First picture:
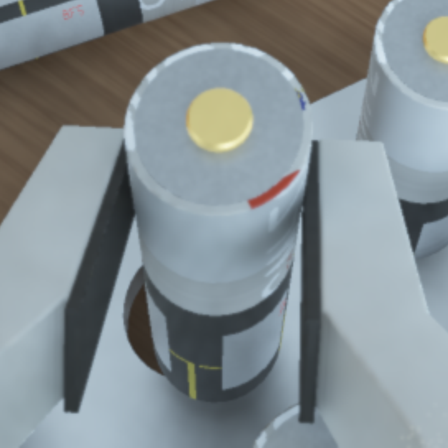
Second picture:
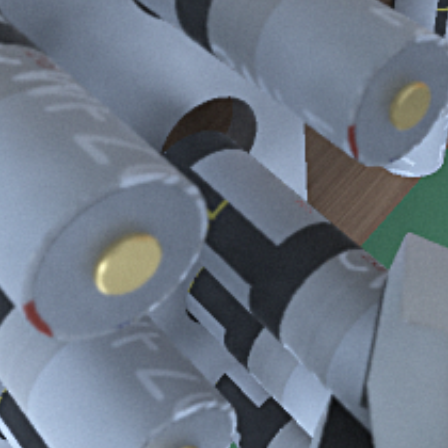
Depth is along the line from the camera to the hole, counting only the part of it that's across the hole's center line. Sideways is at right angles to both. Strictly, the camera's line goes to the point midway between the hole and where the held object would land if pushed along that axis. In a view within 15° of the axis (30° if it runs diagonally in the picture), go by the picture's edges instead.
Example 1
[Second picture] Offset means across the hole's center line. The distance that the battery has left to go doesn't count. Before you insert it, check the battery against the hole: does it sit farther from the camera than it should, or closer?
Closer

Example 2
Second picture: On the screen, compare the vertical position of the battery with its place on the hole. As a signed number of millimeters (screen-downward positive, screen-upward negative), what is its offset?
+5.9 mm
